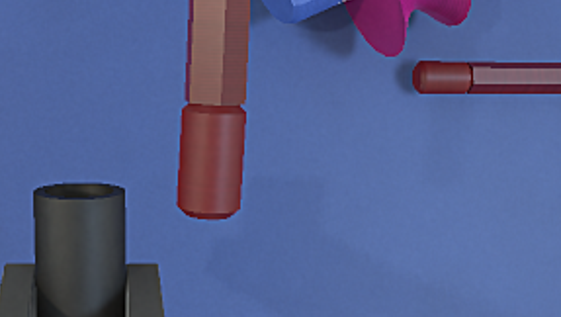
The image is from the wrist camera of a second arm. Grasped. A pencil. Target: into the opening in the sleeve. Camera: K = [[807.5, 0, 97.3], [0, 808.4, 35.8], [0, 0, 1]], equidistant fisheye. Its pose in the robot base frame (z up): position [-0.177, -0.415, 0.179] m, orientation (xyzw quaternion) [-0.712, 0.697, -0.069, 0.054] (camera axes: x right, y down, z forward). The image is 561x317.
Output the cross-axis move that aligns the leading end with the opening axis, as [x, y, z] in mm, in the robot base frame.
[3.6, 15.5, -24.2]
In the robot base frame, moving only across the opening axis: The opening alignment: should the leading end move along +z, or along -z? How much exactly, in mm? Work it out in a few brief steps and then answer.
Move right ≈ -17.0 mm, along [0.02, -1.00, 0.07]
Move farther from the camera ≈ 23.4 mm, along [0.17, -0.07, -0.98]
z: -17.0 × 0.07 + 23.4 × -0.98 = -24.1 mm
Answer: 24.1 mm -z
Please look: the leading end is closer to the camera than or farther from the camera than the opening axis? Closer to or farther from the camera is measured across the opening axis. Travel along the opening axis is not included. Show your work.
Leading end at (207, 214), opening at (79, 190)
Gap along the axis ≈ 1.4 mm
Pushed straight in, it lands at (207, 225)
Its miss has a component of 35.9 px closer to the camera
Scale that way ≈ 1.53 px/mm
Offset = 35.9 / 1.53 = 23.5 mm
Answer: closer
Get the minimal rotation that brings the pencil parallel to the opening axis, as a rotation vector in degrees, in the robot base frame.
[-1, 1, 3]
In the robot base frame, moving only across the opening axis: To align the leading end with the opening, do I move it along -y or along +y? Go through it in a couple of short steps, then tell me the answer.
Move right ≈ -17.0 mm, along [0.02, -1.00, 0.07]
Move farther from the camera ≈ 23.4 mm, along [0.17, -0.07, -0.98]
y: -17.0 × -1.0 + 23.4 × -0.07 = 15.4 mm
Answer: +y
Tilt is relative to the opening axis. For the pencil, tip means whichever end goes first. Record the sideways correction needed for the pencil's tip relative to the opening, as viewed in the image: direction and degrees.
Right, 3°
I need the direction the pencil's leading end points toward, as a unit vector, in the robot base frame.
[-0.98, 0.02, -0.19]
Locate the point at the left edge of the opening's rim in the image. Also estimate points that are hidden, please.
(44, 190)
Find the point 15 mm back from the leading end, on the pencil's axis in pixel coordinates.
(215, 89)
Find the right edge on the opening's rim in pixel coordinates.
(114, 190)
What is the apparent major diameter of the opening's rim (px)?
69
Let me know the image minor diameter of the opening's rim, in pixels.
13
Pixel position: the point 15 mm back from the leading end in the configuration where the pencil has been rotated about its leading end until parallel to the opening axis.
(207, 89)
